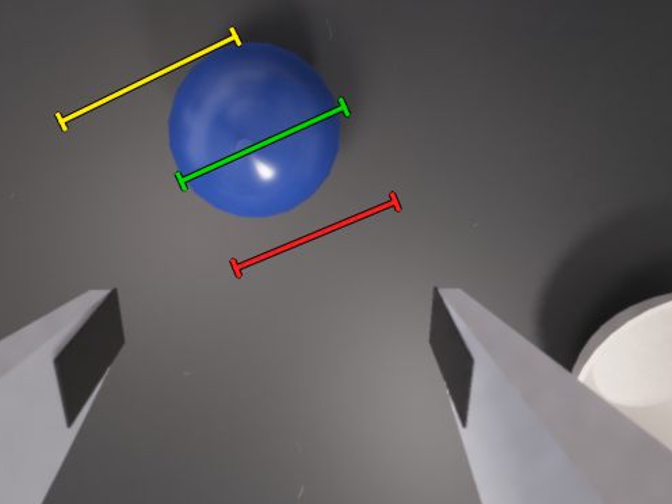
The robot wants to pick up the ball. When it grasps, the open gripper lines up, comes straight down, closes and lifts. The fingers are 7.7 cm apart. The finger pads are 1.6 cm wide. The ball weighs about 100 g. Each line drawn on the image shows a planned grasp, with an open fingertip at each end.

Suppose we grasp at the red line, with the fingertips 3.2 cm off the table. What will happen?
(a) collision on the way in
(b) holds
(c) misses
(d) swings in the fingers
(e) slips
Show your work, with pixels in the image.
Open fingertips: [235, 268] and [395, 201]
Way in: clear.
Between the pads: nothing. They close 0.8 cm to the side of it.
Answer: c
